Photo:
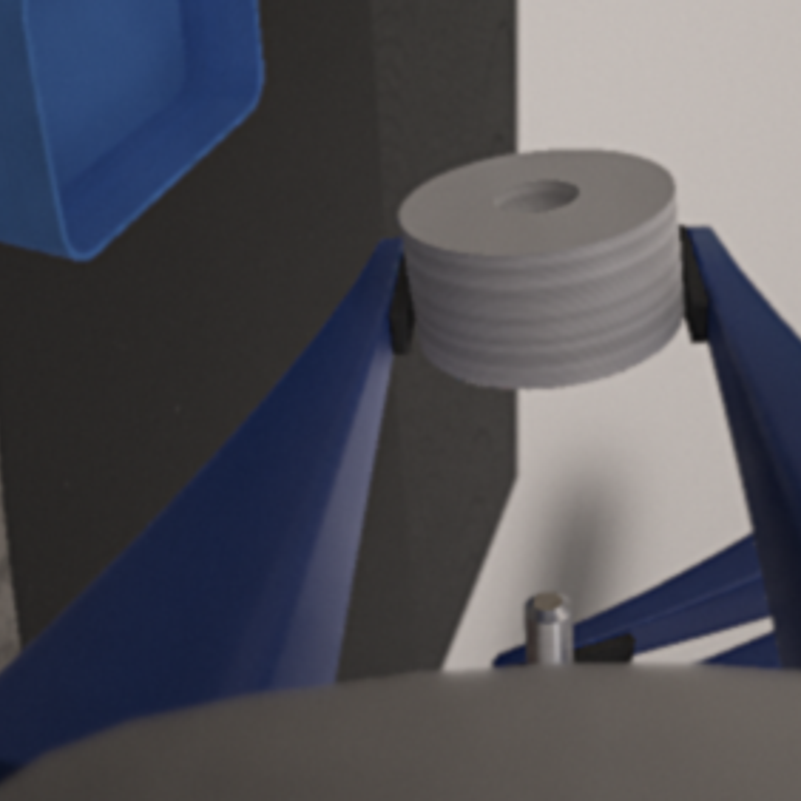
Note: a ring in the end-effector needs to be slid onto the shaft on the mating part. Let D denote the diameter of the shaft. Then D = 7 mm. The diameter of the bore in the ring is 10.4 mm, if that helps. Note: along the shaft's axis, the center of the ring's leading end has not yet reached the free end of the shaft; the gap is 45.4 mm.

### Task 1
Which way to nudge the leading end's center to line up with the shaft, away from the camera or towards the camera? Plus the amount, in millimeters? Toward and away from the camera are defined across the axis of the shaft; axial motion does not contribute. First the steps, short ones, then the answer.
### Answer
Leading end at (551, 321), shaft at (547, 601)
Gap along the axis ≈ 45.4 mm
Pushed straight on, it lands at (558, 583)
Its miss has a component of 17.6 px away from the camera
Scale that way ≈ 4.58 px/mm
Offset = 17.6 / 4.58 = 3.8 mm
=> 3.8 mm towards
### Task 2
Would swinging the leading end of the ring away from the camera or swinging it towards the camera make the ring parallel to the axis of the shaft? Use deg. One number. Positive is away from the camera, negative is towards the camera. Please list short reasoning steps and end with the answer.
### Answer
Leading end at (551, 321)
10 mm back along its center line: (543, 250)
If it were straight, that would be at (549, 251)
The difference has a component of 1.1 px away from the camera
At about 3.56 px/mm, that's 1.1 / 3.56 = 0.3 mm
Its rear end leans asin(0.3 / 10) = 2° that way, so its leading end points towards the camera
=> 2
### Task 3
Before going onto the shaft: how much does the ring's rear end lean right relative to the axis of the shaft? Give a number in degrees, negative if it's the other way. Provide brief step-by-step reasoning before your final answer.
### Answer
Leading end at (551, 321)
10 mm back along its center line: (543, 250)
If it were straight, that would be at (549, 251)
The difference has a component of 5.9 px left
At about 8.17 px/mm, that's 5.9 / 8.17 = 0.7 mm
Its rear end leans asin(0.7 / 10) = 4° that way, so its leading end points right
=> -4
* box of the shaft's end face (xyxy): [533, 591, 562, 611]
